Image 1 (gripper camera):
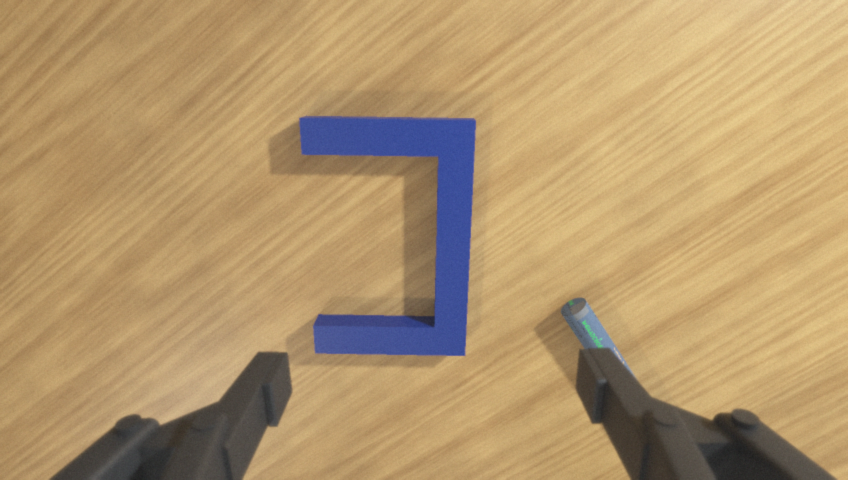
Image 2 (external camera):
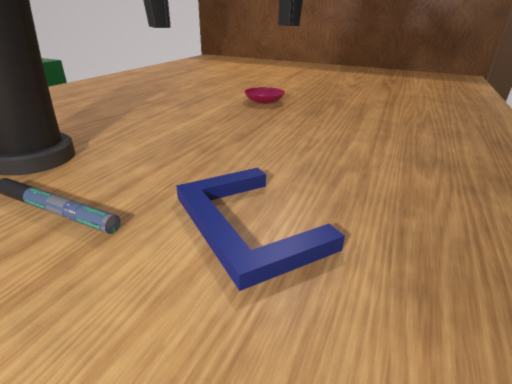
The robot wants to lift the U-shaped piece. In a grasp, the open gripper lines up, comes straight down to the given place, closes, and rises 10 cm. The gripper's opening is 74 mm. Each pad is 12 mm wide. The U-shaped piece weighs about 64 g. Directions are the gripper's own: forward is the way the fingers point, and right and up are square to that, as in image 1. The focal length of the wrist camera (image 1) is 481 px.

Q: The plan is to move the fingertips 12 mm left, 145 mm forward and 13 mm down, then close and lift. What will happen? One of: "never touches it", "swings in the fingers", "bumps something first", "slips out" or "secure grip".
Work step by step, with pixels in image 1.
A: Open fingertips: [343, 242] and [477, 240]
Their height above the table: 7 mm
Way in: clear.
The fingers overlap it by 7 mm from their tips.
Width at the pads: 17 mm
Once gripped, the pads press on it head-on.
Weight: about 64 g
Center of mass: [412, 242], 23 mm horizontally from the middle of where it's gripped
The pads can hold that.
Answer: secure grip
